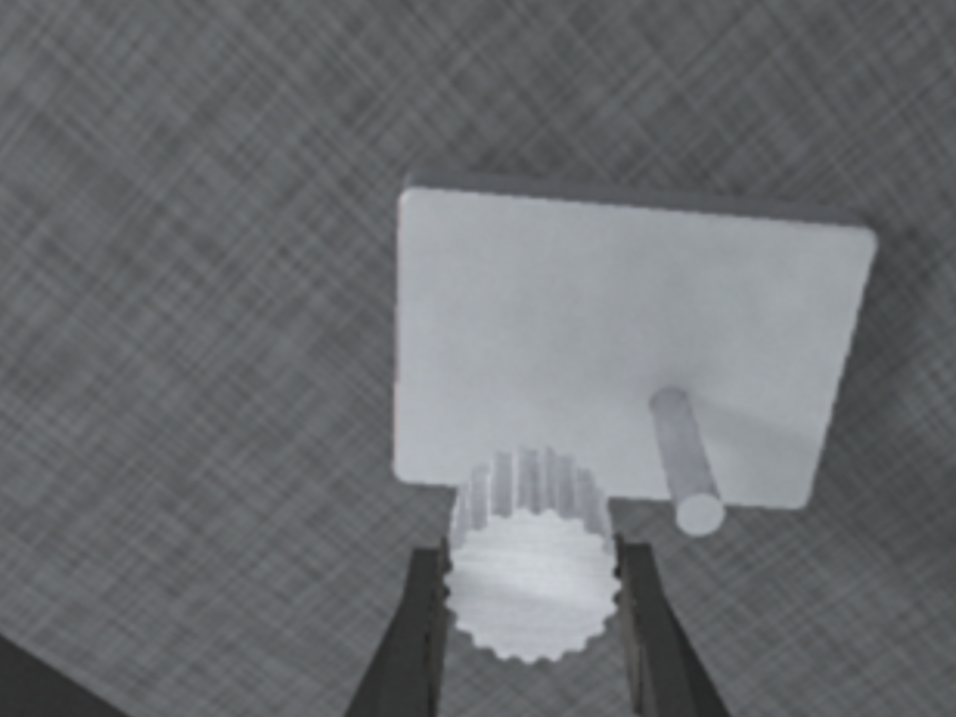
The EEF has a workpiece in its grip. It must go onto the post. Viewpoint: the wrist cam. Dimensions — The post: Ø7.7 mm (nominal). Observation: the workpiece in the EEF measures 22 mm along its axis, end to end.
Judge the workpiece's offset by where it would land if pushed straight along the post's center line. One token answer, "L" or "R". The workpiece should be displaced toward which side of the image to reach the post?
R

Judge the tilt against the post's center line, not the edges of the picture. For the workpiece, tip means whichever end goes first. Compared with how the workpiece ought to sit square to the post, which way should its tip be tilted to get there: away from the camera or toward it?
Toward it

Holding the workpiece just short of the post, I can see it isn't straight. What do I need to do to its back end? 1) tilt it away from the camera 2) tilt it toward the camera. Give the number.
1

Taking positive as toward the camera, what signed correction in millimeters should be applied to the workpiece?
-7 mm

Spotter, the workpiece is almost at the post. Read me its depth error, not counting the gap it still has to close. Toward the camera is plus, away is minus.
+7 mm
